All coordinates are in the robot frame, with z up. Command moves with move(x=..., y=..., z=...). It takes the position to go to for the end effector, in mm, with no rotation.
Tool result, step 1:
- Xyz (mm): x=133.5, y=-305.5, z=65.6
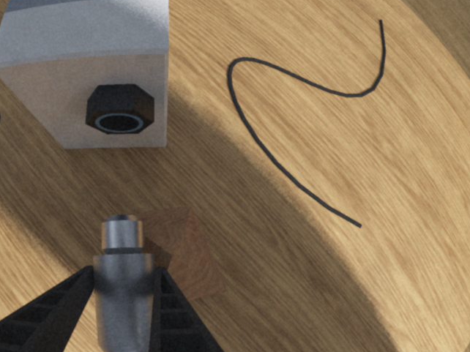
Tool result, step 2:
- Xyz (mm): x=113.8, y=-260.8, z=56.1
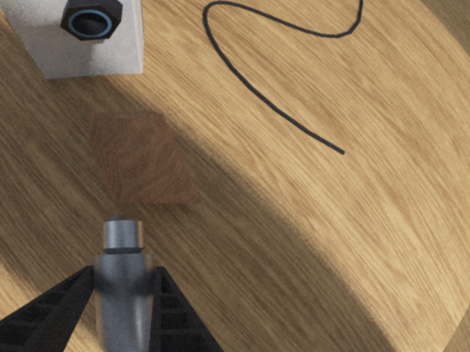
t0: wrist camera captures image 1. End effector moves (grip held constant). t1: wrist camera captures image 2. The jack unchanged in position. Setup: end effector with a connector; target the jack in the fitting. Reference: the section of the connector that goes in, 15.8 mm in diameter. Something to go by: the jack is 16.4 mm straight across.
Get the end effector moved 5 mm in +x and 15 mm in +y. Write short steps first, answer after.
Now at x=113.8, y=-260.8, z=56.1
Move by x=5.0, y=15.0, z=0.0
x: 113.8 + 5.0 = 118.8
y: -260.8 + 15.0 = -245.8
z: 56.1 + 0.0 = 56.1
Final answer: move(x=118.8, y=-245.8, z=56.1)

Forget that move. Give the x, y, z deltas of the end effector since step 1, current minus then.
x=-19.7, y=44.7, z=-9.5
